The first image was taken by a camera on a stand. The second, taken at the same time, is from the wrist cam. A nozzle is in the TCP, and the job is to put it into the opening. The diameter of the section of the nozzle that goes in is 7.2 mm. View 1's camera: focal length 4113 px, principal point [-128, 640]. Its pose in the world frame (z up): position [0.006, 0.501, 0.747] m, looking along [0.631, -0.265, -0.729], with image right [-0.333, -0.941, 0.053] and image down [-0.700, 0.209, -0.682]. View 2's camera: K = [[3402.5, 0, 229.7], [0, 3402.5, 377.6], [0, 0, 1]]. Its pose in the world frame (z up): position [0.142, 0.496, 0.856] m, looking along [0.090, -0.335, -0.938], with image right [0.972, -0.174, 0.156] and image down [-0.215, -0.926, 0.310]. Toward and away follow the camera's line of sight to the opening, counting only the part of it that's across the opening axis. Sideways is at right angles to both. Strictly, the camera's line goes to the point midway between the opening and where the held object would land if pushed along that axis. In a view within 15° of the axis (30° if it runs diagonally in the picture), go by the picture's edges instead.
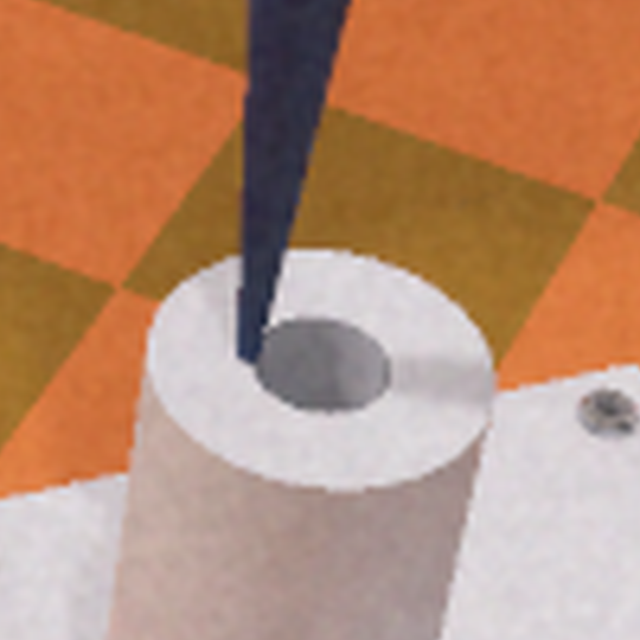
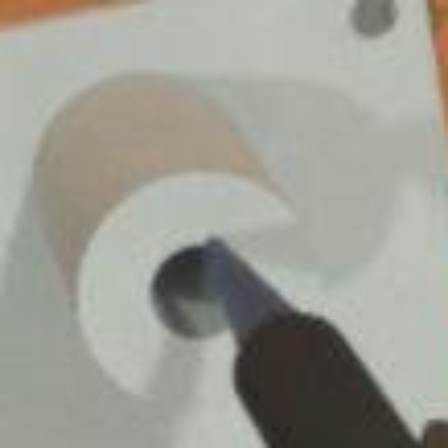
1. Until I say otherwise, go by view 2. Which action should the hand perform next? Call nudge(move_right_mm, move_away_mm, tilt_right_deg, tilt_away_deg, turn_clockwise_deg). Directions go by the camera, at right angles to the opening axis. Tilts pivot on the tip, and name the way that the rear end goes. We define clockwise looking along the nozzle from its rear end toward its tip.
nudge(-3.0, 3.4, -1, 0, 0)
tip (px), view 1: [247, 355]
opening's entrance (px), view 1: [321, 365]
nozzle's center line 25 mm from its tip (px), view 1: [294, 30]
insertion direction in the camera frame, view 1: [-0.05, 0.68, 0.73]
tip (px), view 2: [213, 243]
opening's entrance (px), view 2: [199, 292]
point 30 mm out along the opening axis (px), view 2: [255, 401]
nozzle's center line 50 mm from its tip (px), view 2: [326, 423]
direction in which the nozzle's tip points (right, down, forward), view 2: [-0.17, -0.30, 0.94]
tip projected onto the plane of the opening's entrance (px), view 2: [212, 242]
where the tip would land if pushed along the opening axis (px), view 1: [247, 357]
